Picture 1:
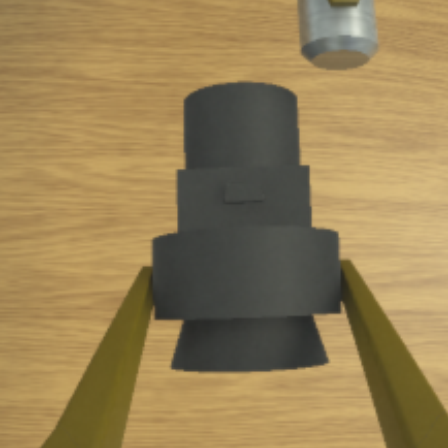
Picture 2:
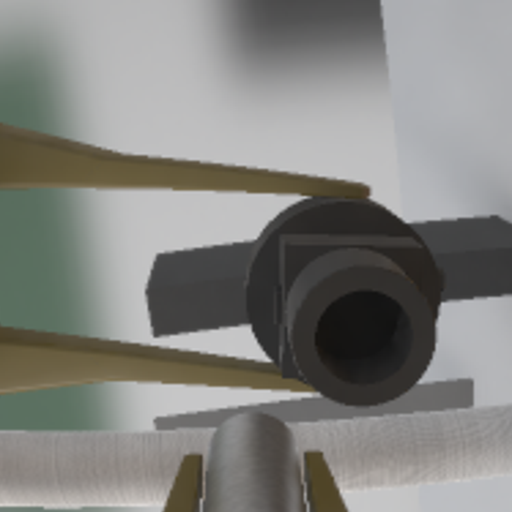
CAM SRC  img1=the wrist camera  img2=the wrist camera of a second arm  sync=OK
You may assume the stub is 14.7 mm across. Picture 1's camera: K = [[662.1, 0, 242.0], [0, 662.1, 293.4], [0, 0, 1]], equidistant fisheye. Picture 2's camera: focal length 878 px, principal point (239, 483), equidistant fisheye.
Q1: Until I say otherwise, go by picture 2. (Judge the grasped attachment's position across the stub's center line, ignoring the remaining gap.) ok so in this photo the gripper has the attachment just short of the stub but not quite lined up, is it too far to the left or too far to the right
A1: too far to the right
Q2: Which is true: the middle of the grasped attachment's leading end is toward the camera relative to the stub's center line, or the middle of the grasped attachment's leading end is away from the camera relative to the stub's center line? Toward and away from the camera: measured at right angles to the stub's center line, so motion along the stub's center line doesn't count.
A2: toward
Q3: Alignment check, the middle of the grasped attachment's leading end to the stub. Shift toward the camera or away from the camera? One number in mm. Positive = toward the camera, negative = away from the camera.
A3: -14
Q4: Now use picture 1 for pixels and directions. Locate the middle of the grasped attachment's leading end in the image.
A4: (240, 100)
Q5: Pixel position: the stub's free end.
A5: (340, 60)
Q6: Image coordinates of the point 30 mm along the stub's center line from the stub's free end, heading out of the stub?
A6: (350, 220)
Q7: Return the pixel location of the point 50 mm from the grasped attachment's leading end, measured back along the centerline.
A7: (248, 342)
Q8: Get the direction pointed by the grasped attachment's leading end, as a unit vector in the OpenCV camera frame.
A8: [-0.04, -1.00, 0.02]
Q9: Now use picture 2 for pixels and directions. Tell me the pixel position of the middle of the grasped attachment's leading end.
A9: (364, 338)
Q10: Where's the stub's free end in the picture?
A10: (252, 449)
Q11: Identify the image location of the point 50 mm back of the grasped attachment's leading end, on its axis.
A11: (333, 277)
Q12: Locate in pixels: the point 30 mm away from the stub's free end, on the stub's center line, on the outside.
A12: (251, 391)
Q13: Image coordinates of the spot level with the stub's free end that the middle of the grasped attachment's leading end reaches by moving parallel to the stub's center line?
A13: (365, 341)
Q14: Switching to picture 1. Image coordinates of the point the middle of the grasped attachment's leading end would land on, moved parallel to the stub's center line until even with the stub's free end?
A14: (239, 92)
